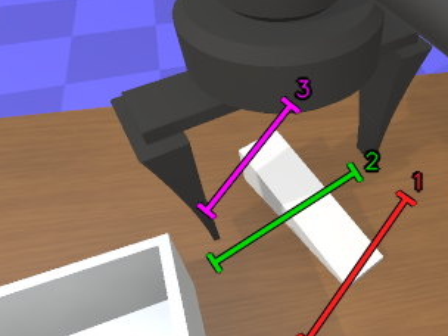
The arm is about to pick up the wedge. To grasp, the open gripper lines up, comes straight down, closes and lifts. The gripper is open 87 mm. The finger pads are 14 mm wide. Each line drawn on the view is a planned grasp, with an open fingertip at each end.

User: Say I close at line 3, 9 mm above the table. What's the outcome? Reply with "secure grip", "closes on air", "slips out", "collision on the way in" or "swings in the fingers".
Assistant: slips out
